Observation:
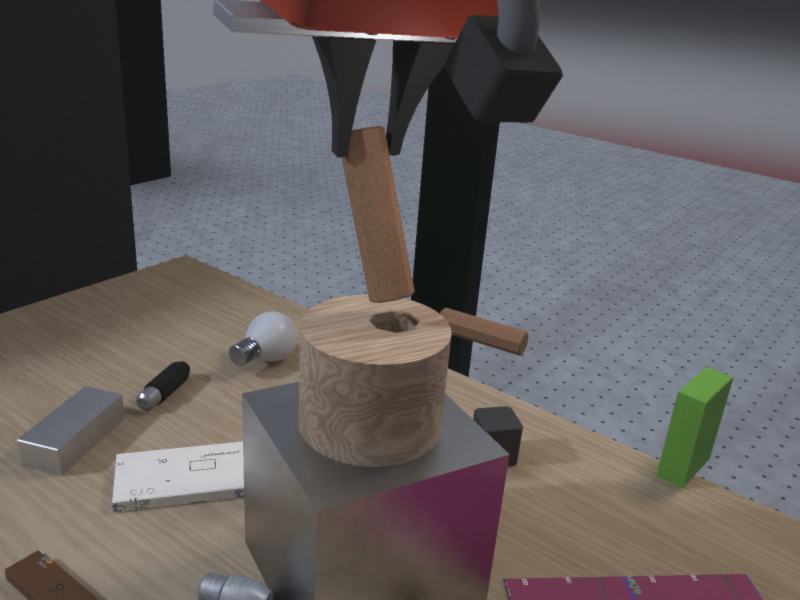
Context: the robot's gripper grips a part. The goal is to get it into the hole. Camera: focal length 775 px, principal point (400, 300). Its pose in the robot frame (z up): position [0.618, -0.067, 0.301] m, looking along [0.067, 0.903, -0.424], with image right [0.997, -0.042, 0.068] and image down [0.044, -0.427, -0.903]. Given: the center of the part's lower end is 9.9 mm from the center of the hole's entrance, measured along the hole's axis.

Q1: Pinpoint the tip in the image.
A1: (392, 297)
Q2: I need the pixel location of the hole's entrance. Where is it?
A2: (394, 320)
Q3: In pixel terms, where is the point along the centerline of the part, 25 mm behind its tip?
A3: (381, 242)
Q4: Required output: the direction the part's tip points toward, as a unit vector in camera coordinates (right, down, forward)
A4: [0.18, 0.97, 0.16]
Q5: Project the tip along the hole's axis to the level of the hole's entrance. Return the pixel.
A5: (390, 317)
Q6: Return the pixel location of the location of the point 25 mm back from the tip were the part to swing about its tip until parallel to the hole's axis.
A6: (396, 245)
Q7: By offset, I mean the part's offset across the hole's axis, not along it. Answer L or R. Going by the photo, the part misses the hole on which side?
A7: L
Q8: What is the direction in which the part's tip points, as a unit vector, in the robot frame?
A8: [0.24, -0.28, -0.93]
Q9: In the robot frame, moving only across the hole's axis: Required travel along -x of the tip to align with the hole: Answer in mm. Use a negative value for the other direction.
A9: -1.4
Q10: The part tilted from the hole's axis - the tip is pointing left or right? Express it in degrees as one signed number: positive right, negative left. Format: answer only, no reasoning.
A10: 15
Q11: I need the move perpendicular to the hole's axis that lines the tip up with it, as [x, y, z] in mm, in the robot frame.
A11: [1.4, -3.0, 0.0]
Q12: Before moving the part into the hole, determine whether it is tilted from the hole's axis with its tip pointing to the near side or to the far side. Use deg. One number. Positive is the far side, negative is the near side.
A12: -16
